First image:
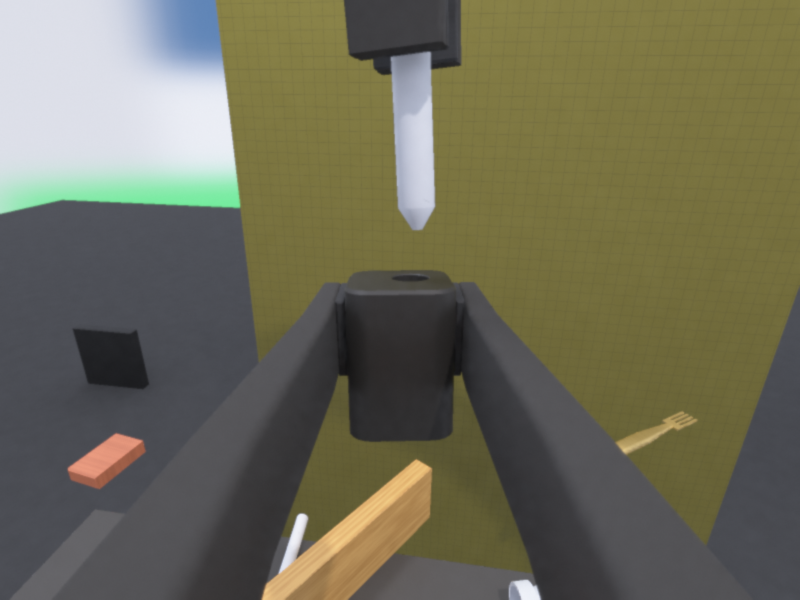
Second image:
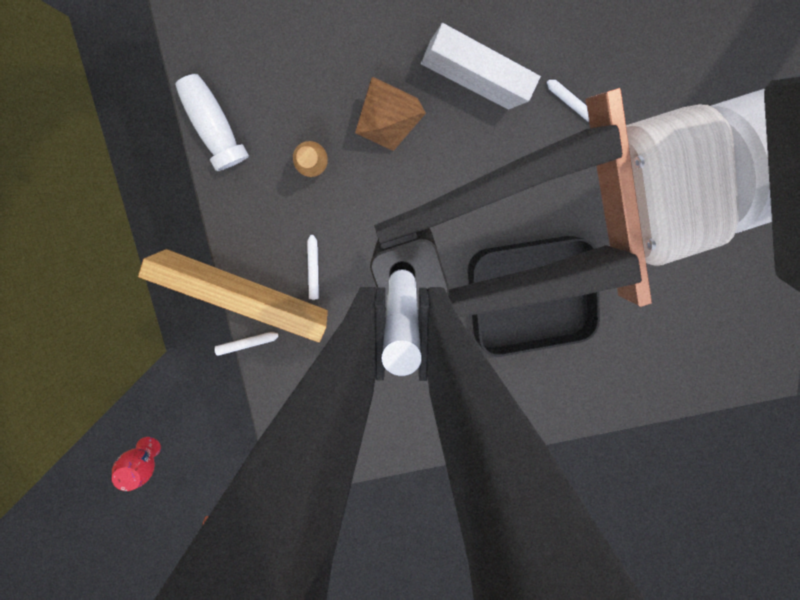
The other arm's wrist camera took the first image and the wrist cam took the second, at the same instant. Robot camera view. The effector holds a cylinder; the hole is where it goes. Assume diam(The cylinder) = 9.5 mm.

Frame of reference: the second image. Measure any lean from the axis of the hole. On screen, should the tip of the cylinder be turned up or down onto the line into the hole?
down

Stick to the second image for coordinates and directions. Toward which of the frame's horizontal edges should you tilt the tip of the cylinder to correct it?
Toward the bottom edge

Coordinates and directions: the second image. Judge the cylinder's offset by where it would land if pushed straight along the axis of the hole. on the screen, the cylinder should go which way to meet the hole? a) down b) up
a

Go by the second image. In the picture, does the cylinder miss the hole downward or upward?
It misses upward in the picture.
